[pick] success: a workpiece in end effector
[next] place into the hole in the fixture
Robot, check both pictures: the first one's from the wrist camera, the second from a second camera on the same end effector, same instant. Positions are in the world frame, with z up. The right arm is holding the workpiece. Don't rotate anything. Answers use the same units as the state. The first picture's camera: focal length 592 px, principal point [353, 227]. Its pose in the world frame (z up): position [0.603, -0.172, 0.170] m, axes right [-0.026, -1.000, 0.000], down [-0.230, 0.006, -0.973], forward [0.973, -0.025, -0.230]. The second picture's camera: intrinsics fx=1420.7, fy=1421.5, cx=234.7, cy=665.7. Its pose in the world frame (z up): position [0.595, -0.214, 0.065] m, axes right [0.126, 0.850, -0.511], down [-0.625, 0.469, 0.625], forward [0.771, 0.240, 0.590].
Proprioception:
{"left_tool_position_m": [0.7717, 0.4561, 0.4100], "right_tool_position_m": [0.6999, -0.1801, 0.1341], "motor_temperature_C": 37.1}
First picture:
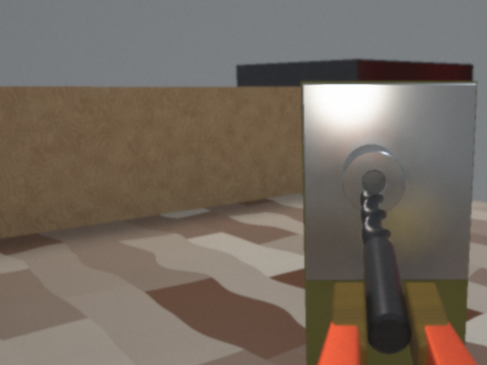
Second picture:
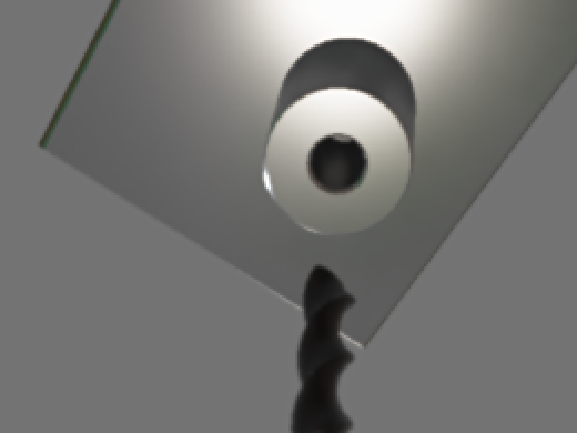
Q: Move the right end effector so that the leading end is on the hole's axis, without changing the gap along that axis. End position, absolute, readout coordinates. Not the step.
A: [0.6999, -0.1826, 0.1326]
